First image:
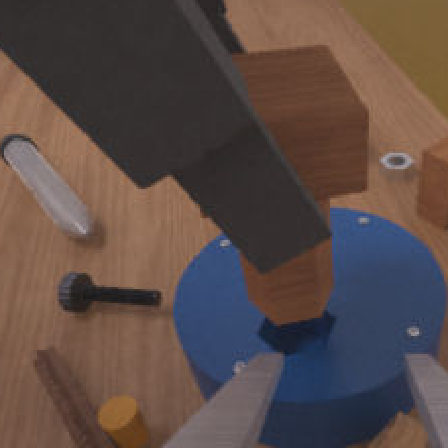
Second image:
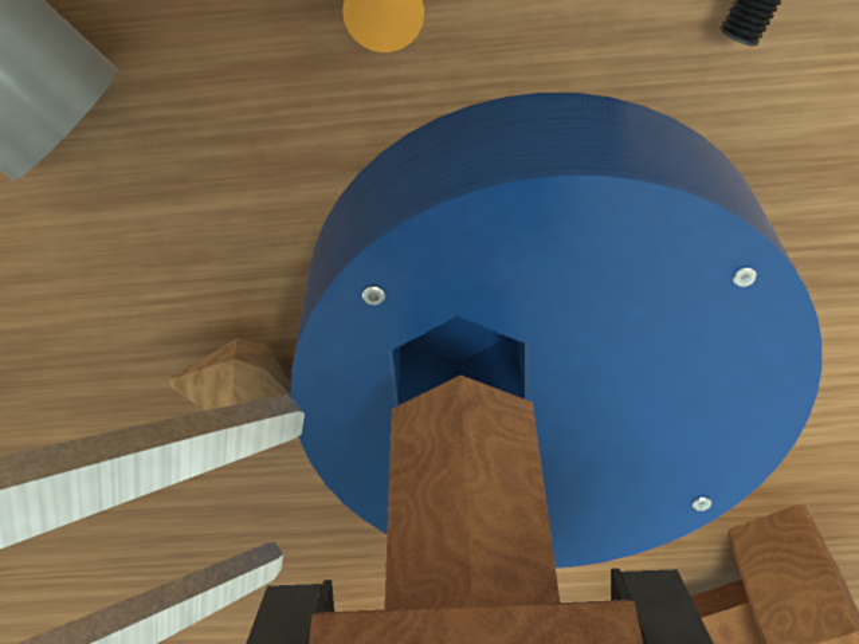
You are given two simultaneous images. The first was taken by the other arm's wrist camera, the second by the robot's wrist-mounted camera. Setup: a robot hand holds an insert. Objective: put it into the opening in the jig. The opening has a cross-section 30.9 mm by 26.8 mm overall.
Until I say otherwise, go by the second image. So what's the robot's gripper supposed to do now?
It's lined up and straight, so slide it straight in.
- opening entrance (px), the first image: (296, 324)
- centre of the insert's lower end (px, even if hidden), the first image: (292, 295)
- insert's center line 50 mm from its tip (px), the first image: (276, 174)
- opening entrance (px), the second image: (459, 378)
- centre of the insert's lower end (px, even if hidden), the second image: (463, 432)
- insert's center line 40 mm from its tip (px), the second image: (472, 610)
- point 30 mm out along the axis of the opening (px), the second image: (465, 488)
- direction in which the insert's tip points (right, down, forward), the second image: [-0.01, -0.62, 0.78]
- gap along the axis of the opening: 15.7 mm
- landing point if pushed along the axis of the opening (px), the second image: (460, 378)
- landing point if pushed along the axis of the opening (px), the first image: (296, 324)
